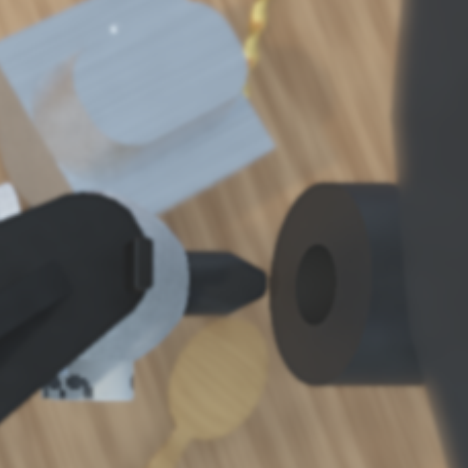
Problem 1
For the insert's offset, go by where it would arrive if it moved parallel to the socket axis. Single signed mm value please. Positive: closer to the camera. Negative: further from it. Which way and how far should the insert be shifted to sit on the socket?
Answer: 6.3
